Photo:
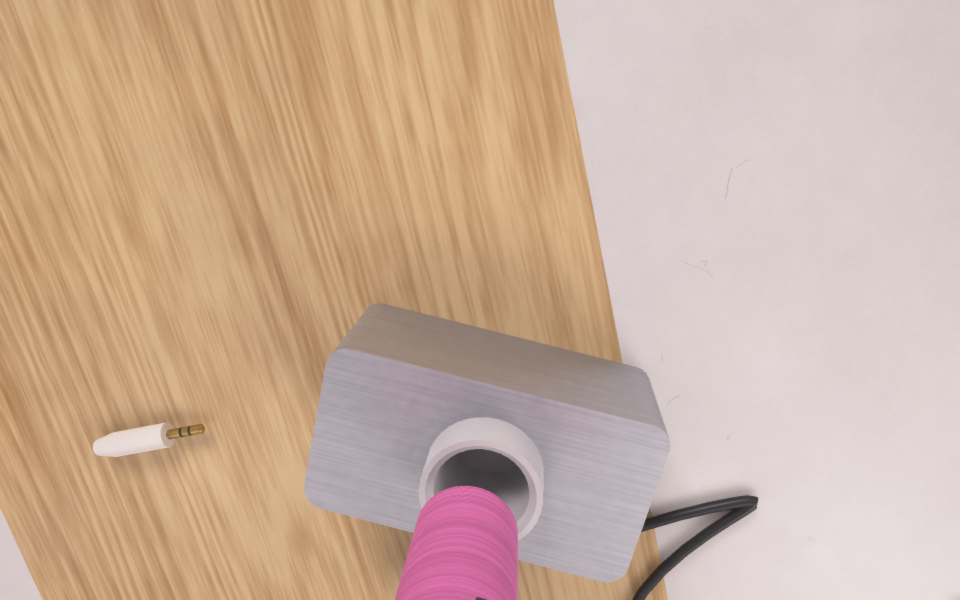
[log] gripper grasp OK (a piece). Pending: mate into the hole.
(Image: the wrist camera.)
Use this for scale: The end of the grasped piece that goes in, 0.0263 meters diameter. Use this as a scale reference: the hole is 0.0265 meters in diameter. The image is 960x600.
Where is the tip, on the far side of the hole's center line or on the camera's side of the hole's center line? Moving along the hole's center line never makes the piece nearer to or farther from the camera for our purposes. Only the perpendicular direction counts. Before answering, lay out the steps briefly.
Tip at (466, 533), hole at (480, 496)
Gap along the axis ≈ 13.5 mm
Pushed straight in, it lands at (471, 504)
Its miss has a component of 9.3 px away from the camera
Scale that way ≈ 3.19 px/mm
Offset = 9.3 / 3.19 = 2.9 mm
=> far side
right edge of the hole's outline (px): (528, 505)
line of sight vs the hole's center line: 32°
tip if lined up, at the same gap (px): (475, 525)
